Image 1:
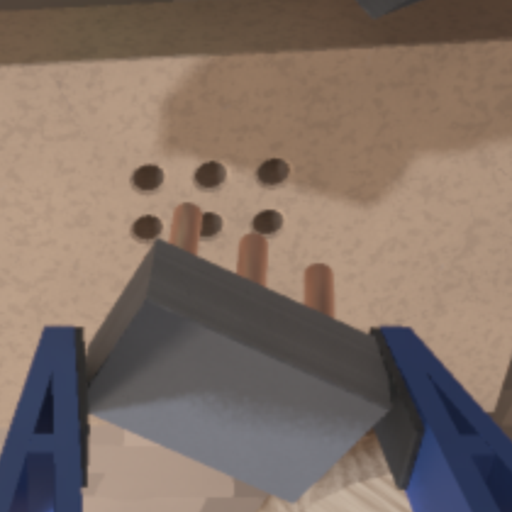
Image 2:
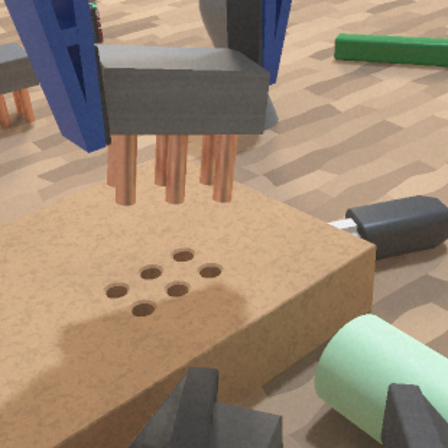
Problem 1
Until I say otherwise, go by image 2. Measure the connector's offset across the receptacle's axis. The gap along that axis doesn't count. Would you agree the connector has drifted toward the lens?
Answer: Yes

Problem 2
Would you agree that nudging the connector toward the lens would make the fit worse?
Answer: Yes

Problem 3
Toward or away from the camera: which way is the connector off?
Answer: Toward the camera

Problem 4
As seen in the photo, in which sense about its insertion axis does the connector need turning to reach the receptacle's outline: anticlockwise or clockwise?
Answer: anticlockwise

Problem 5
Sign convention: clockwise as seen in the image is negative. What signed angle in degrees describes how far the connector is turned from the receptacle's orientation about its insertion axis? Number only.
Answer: -25.1

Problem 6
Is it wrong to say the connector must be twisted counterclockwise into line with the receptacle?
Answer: No

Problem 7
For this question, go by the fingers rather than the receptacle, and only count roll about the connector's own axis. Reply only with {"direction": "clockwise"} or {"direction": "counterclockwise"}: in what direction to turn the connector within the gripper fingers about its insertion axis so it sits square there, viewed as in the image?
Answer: {"direction": "counterclockwise"}

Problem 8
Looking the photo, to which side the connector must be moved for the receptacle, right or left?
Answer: Left

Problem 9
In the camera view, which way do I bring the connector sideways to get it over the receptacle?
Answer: To the left

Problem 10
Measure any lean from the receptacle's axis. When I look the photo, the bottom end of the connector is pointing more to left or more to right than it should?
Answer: left

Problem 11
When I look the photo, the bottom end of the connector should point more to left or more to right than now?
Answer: right

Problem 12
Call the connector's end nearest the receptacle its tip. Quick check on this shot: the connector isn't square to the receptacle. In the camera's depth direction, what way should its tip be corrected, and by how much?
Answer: Away from the camera, 6.8°

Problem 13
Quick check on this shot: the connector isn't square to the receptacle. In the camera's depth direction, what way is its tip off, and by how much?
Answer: Toward the camera, 6.8°
